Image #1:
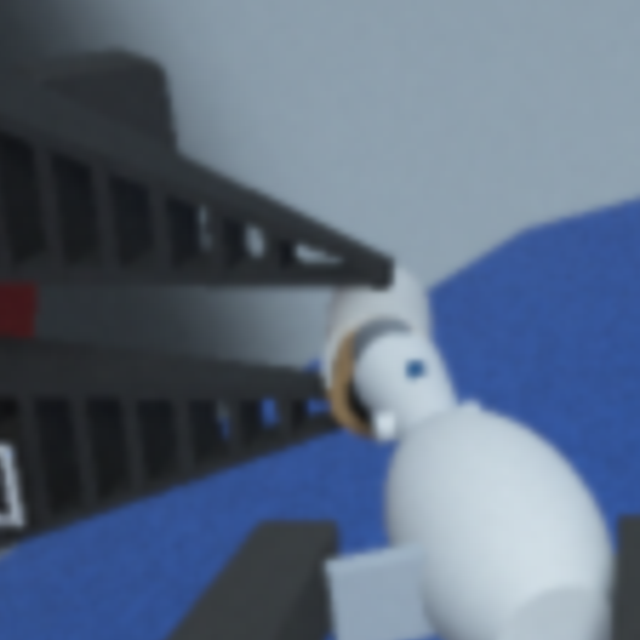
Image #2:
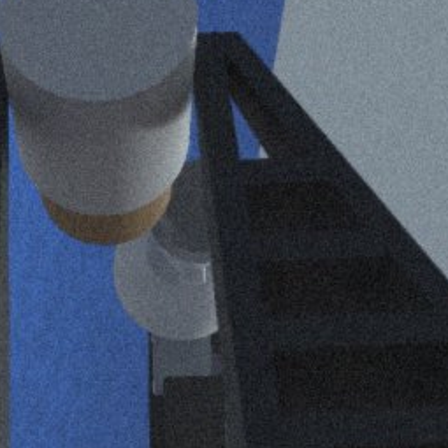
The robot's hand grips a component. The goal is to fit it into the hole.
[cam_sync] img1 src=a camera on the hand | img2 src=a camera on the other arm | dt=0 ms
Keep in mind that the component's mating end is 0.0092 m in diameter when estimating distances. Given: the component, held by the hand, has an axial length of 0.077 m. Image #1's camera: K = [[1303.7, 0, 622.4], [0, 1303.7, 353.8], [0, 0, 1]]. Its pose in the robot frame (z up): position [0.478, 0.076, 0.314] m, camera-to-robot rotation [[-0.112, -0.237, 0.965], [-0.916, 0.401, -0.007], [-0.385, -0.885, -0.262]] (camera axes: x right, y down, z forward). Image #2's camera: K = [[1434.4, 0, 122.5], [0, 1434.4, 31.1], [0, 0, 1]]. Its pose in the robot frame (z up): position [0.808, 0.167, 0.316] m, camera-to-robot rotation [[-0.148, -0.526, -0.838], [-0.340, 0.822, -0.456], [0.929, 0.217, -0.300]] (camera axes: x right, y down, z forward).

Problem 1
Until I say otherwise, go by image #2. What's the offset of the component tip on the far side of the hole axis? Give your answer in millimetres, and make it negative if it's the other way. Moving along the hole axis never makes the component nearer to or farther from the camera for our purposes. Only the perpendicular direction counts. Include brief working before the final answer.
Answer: Image #2: leading end at (202, 197), hole at (105, 183)
Image #1: leading end at (382, 346), hole at (378, 395)
Let g be the gap along the axis, d the offset away from image #2's camera, and s the offset to the right in image #2
s ≈ 10.8 mm
In image #2 it looks 2.2 mm out along the axis: 0.39 g - 0.92 d + 0.08 s = 2.2
In image #1 it looks 0.4 mm across the axis (right is positive): 0.99 d - 0.14 s = 0.4
Solving: g = 8.0 mm, d = 1.9 mm
So: +1.9
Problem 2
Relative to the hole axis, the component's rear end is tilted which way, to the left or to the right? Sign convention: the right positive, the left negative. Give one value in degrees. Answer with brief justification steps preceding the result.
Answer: Leading end at (202, 197)
50 mm back along its center line: (184, 262)
If it were straight, that would be at (189, 331)
The difference has a component of 6.2 px to the left
At about 6.86 px/mm, that's 6.2 / 6.86 = 0.9 mm
Its rear end leans asin(0.9 / 50) = 1° that way, so its leading end points to the right
So: -1
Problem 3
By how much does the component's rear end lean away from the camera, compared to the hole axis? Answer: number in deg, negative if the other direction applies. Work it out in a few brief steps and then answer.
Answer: Leading end at (202, 197)
50 mm back along its center line: (184, 262)
If it were straight, that would be at (189, 331)
The difference has a component of 66.6 px further from the camera
At about 6.59 px/mm, that's 66.6 / 6.59 = 10.1 mm
Its rear end leans asin(10.1 / 50) = 12° that way, so its leading end points nearer to the camera
So: +12
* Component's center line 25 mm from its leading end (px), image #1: (423, 415)
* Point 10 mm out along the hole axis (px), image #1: (378, 423)
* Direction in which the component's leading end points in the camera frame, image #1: [-0.36, -0.35, 0.86]
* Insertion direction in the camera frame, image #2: [-0.01, -0.49, -0.87]
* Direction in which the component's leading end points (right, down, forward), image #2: [0.00, -0.30, -0.95]
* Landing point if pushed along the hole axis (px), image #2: (205, 169)
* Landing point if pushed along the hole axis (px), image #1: (382, 326)
